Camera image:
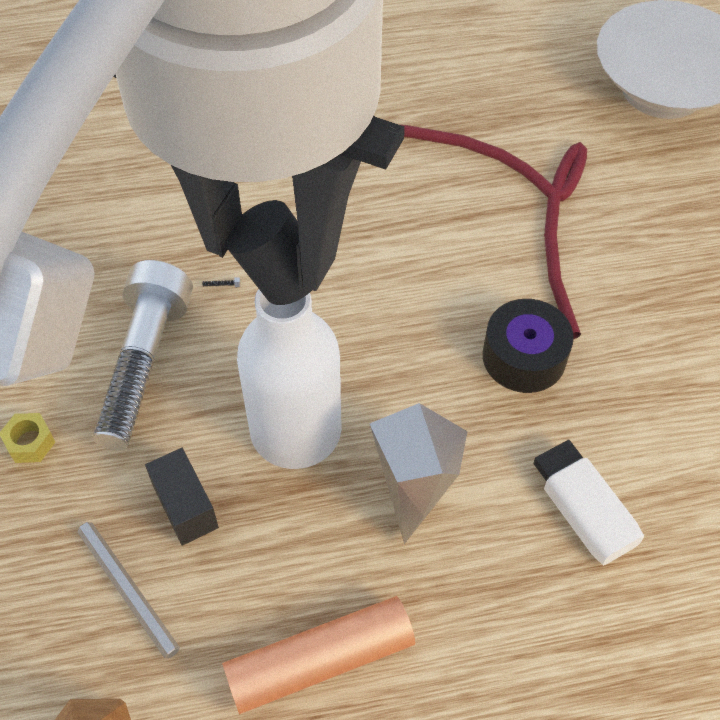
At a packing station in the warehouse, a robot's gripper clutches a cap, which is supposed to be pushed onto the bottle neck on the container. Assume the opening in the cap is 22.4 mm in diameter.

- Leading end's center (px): (295, 279)
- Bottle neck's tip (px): (282, 299)
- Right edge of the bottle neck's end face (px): (309, 297)
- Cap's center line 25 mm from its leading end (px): (259, 230)
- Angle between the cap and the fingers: 30 deg
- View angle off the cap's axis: 56 deg
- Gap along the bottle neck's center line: 13.5 mm
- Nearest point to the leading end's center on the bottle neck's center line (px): (280, 277)
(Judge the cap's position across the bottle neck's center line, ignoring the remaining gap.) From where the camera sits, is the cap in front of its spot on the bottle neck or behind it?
in front
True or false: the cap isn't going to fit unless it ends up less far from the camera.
False
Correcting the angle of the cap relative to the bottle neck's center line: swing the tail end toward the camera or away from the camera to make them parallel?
Toward
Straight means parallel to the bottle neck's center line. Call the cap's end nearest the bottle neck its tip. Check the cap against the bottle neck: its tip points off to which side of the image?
Right
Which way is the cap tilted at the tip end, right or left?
Right
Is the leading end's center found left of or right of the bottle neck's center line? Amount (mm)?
Right, 5.3 mm
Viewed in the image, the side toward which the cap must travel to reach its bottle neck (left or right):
Left
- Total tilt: 30 deg
